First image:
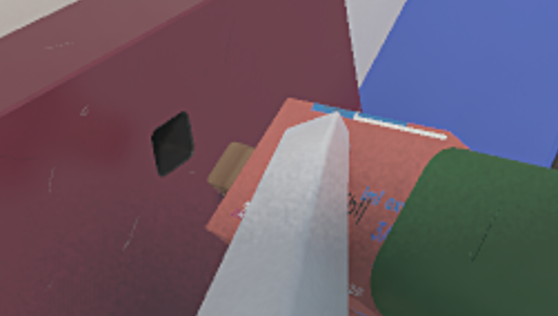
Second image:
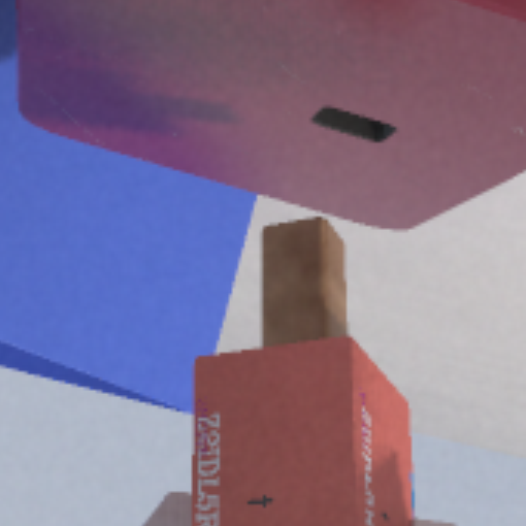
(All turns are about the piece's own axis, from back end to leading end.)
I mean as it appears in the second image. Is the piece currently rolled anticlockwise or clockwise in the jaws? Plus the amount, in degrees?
anticlockwise, 20°
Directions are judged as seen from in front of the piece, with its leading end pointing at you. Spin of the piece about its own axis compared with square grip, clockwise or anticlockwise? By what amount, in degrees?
clockwise, 20°
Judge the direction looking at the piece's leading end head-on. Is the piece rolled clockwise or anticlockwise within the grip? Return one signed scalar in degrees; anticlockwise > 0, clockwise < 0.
-20
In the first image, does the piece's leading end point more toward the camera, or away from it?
away
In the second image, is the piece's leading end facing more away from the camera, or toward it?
away
